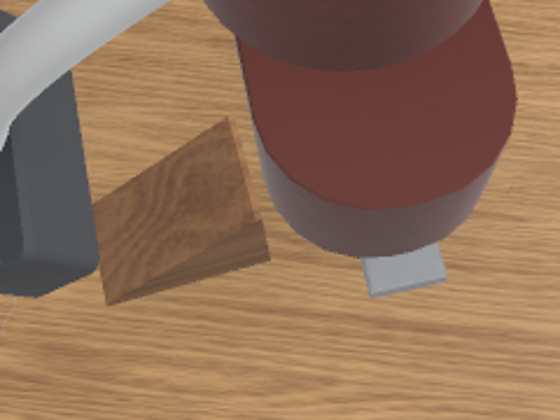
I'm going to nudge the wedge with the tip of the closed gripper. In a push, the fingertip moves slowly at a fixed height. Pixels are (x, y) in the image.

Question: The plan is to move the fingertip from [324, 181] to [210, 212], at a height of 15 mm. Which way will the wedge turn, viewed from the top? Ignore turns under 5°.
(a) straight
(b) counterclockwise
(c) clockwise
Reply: a
